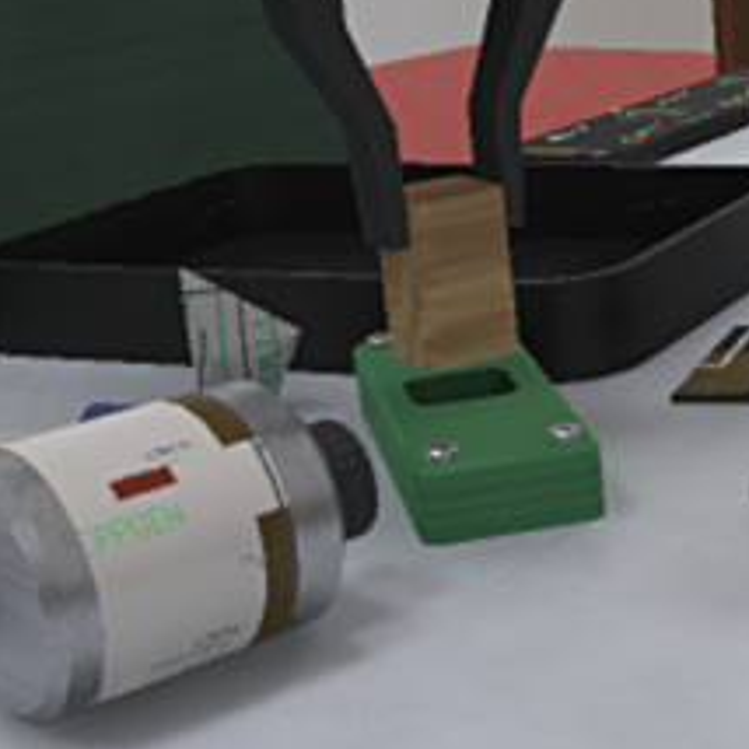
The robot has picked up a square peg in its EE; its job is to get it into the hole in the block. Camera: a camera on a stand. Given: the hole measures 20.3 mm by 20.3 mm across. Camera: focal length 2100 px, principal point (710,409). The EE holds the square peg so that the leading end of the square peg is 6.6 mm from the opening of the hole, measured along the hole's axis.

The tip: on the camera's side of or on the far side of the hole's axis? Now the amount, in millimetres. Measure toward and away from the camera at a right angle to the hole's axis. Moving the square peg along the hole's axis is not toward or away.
Unclear from this view: somewhere between 7.0 mm to the camera's side and 4.0 mm to the far side. A closer look or another angle would help.
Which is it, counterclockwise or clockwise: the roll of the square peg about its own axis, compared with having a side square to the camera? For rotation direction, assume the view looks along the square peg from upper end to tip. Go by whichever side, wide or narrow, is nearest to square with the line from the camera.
Counterclockwise
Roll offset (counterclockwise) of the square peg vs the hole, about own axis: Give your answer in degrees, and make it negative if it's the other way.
19
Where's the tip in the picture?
(455,351)
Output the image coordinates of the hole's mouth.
(460,386)
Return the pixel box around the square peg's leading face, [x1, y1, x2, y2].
[385, 332, 526, 372]
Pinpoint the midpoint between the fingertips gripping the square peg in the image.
(445,233)
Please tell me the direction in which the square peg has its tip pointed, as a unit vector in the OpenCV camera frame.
[0.07, 0.95, 0.29]
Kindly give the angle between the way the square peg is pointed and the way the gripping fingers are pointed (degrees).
0°
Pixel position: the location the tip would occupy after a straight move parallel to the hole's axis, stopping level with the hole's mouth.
(459,384)
